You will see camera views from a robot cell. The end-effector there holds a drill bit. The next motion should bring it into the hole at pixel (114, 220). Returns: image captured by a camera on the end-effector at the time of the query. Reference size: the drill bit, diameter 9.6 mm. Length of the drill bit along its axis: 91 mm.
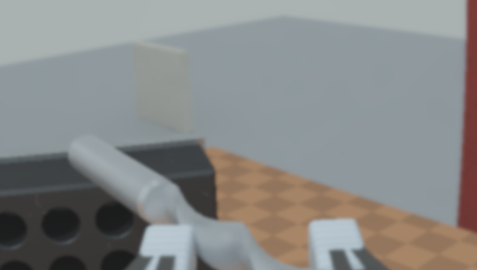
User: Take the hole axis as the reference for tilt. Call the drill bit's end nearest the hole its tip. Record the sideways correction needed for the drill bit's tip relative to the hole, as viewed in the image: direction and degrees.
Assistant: Right, 20.3°
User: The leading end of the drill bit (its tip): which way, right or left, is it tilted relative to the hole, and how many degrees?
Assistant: Left, 20.3°
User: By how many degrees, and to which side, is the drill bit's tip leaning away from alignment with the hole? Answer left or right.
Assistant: 20.3 degrees, left
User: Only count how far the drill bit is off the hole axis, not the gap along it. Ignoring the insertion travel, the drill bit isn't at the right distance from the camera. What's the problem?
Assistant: It's too close to the camera.
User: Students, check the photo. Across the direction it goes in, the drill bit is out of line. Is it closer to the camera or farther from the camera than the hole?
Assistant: Closer
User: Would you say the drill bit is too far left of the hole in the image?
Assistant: Yes
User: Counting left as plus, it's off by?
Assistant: 5 mm
